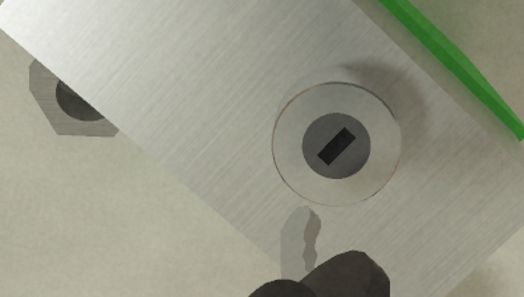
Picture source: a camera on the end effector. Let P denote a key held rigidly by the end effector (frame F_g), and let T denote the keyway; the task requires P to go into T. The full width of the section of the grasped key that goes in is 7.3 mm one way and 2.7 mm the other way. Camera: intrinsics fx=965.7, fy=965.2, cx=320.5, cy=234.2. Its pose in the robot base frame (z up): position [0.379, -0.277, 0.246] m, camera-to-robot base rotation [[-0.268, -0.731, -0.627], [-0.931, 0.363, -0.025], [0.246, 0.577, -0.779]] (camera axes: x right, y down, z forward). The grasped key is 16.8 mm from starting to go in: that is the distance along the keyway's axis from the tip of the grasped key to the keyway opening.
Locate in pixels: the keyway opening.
(336, 146)
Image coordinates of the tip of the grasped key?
(299, 215)
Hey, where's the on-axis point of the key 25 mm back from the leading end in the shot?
(303, 276)
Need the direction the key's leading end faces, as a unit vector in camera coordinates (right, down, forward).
[-0.04, -0.40, 0.92]
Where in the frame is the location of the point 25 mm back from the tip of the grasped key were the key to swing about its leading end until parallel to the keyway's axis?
(294, 273)
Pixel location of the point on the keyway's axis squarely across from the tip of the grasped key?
(336, 174)
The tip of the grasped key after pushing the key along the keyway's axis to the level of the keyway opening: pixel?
(302, 184)
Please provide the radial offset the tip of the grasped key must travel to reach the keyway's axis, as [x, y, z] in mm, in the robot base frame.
[5.4, -8.7, -0.2]
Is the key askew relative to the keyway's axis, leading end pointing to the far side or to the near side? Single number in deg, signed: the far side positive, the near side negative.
-1
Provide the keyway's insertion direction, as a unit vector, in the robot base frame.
[-0.31, -0.17, -0.94]
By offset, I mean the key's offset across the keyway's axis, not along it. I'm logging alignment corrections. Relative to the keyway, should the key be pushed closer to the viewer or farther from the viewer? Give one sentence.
It should be pushed closer to the viewer.
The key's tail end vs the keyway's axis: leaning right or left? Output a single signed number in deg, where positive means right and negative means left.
3
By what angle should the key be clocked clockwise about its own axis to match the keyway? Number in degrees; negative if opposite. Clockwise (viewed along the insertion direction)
-2
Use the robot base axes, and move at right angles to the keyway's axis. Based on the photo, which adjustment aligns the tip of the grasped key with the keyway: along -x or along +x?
+x
